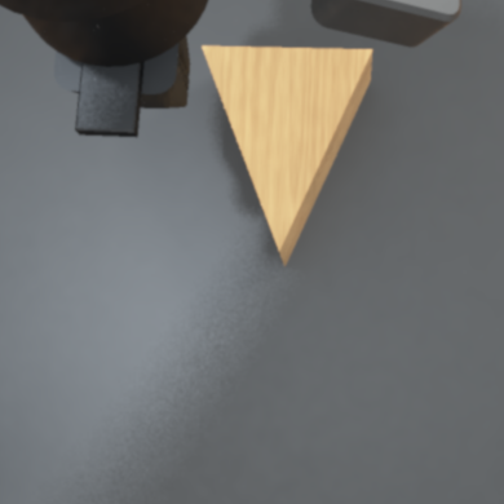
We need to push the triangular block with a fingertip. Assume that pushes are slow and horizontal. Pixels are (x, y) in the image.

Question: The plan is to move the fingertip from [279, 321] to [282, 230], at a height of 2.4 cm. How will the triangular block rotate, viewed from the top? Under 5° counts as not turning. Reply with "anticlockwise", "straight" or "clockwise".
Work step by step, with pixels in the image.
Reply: In the image, it goes mostly up.
The center of mass is at [287, 127].
The push's line passes through the center of mass.
Pushing up, through the center of mass, slides it with almost no turn.
Answer: straight
